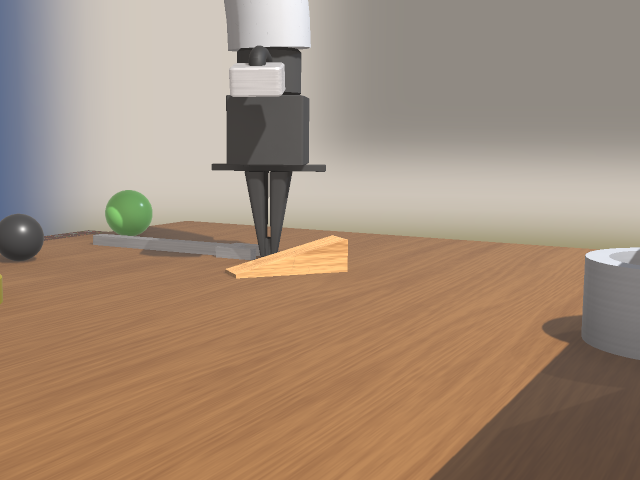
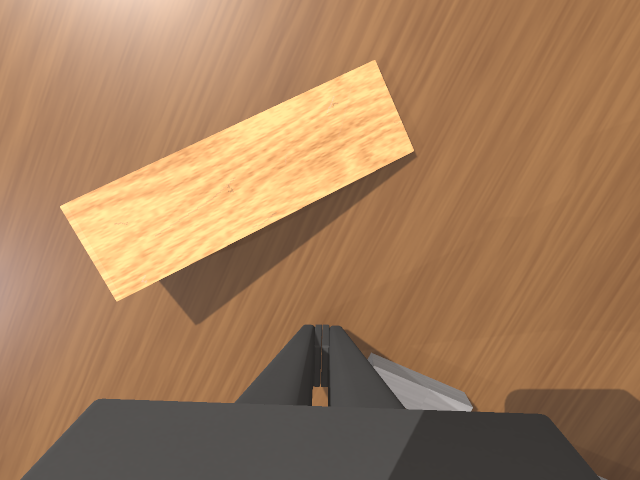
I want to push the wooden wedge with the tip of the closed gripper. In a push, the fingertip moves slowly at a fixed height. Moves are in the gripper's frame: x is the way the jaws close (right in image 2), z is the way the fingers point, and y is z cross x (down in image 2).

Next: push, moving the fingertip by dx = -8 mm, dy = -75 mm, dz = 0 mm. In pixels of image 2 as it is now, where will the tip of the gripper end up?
[302, 122]

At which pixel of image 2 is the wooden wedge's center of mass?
[216, 193]

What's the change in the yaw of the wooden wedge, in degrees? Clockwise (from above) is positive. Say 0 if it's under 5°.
-35

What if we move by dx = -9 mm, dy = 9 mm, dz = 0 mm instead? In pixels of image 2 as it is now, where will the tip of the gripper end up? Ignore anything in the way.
[295, 365]

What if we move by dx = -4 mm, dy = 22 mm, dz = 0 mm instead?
[308, 400]
